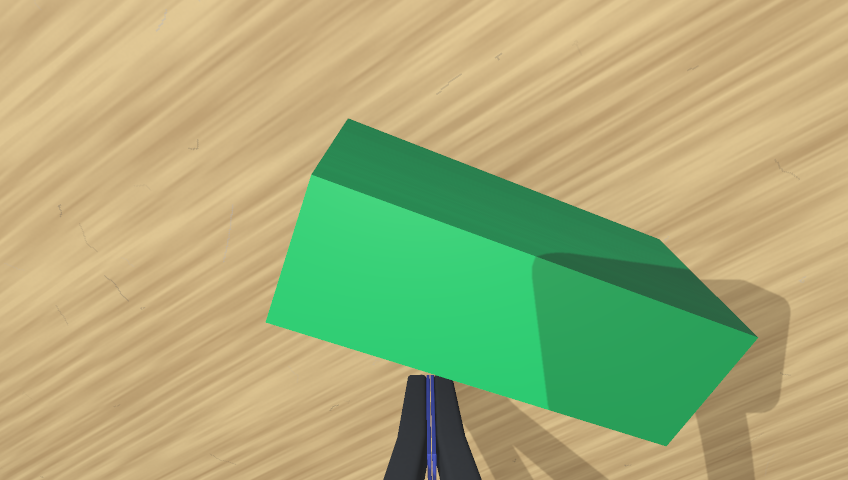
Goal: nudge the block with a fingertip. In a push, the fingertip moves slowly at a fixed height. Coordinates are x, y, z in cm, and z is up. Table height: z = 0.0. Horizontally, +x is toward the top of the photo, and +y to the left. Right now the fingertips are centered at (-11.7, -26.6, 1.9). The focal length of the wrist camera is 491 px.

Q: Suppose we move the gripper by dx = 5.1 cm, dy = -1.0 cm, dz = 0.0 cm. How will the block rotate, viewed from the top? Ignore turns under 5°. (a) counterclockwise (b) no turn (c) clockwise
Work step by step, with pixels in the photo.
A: The push goes from (430, 390) to (474, 223).
In the photo, it goes mostly up.
The center of mass is at (498, 273). Projected to the push's height, it's at (496, 265).
The push's line passes left of the center of mass.
Pushing up, left of the center of mass, turns it clockwise.
Answer: c
